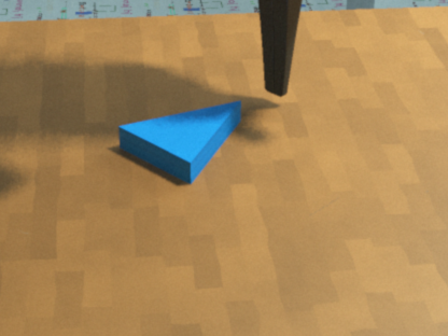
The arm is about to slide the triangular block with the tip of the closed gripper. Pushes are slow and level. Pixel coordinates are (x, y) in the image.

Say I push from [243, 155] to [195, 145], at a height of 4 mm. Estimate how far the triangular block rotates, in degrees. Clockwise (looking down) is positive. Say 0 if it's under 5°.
0
